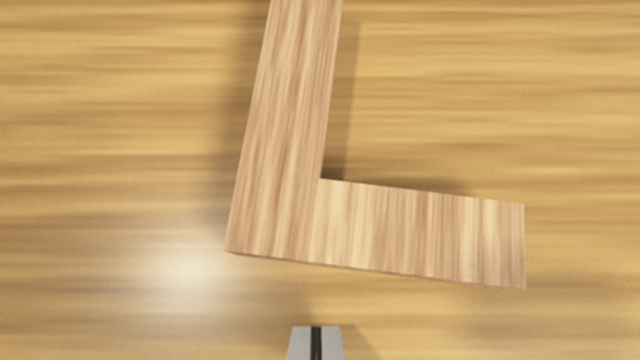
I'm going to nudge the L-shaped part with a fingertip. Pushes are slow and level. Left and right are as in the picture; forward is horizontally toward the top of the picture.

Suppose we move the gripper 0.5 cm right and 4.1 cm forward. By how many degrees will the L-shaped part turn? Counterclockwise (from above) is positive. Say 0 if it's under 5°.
0
